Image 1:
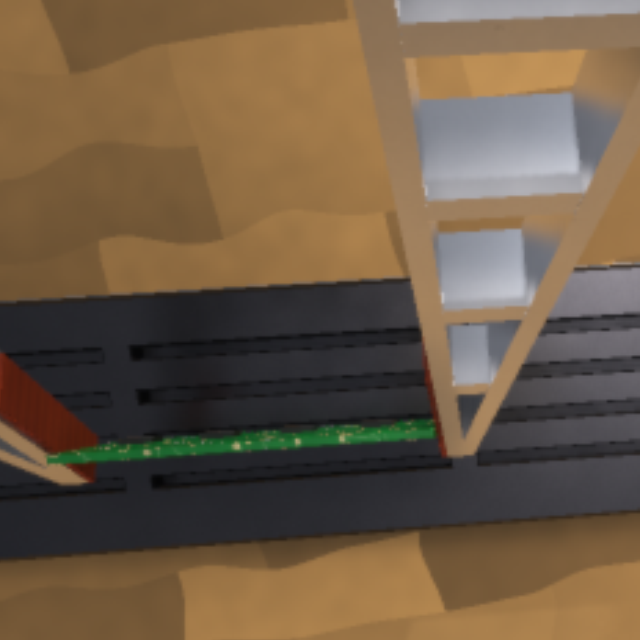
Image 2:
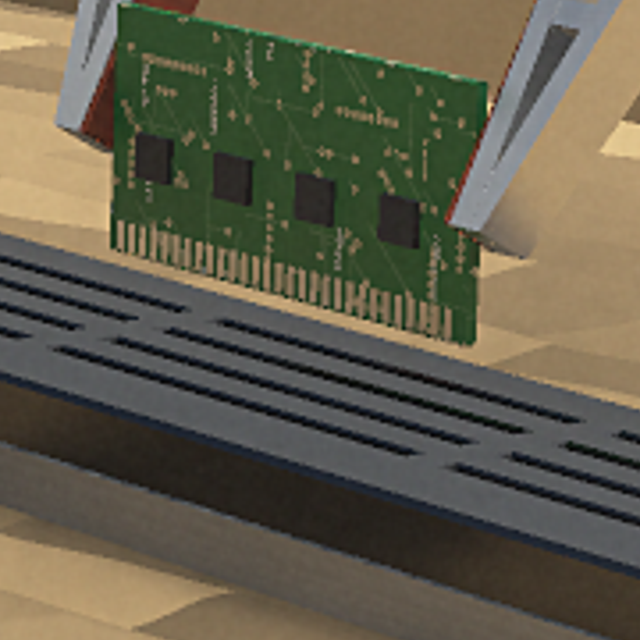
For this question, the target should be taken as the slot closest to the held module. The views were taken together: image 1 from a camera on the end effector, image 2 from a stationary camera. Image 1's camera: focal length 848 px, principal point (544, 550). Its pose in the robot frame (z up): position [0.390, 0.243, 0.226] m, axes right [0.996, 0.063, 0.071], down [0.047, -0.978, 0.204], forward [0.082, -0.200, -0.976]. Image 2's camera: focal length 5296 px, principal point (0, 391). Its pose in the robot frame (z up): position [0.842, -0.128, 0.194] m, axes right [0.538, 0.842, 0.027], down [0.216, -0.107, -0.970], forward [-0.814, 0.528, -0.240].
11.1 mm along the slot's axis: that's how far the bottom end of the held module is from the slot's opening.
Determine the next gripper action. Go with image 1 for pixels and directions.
It's lined up and straight, so slide it straight in.
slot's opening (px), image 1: (297, 429)
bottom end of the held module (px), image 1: (285, 433)
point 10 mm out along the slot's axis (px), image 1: (287, 433)
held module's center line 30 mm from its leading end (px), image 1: (243, 446)
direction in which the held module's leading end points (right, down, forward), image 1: [-0.07, -0.20, 0.98]
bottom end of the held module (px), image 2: (285, 296)
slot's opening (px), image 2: (282, 388)
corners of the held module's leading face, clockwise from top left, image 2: (115, 251), (124, 250), (468, 344), (458, 346)
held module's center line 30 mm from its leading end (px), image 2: (296, 43)
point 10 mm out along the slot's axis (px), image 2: (285, 305)
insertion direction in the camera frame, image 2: [-0.03, 0.97, 0.24]
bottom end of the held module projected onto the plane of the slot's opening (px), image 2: (282, 388)
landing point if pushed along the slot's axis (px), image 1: (297, 429)

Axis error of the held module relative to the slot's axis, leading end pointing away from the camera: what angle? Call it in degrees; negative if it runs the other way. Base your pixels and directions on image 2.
0
